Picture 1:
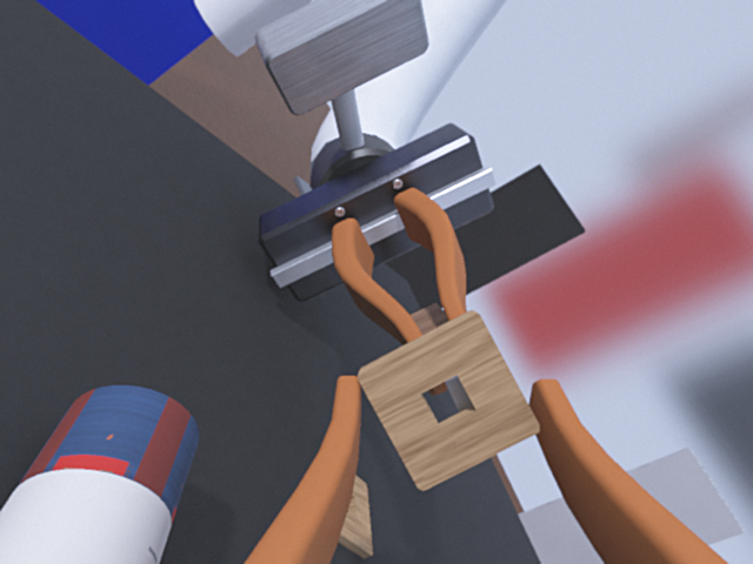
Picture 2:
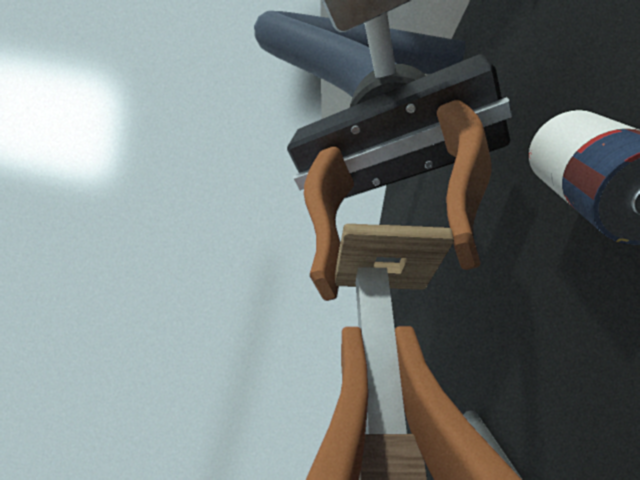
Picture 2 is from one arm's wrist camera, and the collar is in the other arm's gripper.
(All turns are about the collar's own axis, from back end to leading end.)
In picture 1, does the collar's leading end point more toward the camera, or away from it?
Away

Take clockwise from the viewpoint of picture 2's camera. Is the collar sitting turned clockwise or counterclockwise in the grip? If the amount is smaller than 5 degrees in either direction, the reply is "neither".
Clockwise

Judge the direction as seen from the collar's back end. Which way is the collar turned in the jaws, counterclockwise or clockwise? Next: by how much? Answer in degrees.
29 degrees counterclockwise
